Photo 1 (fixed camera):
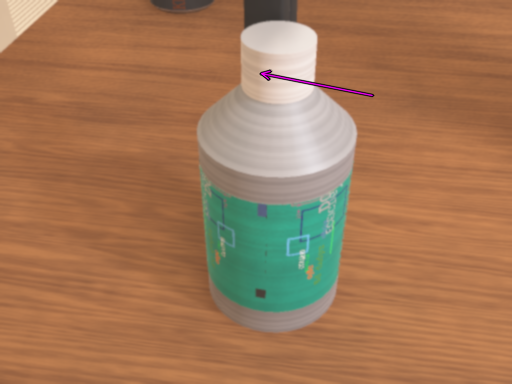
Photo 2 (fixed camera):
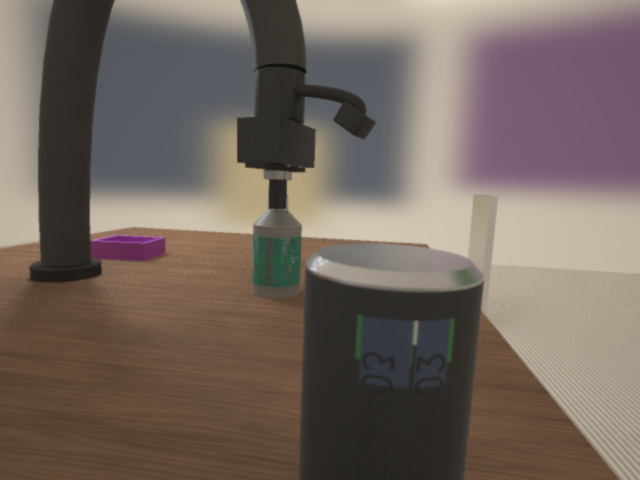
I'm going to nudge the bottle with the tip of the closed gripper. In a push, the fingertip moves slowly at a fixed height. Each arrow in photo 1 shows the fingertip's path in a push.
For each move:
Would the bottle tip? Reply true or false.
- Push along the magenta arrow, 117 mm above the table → true
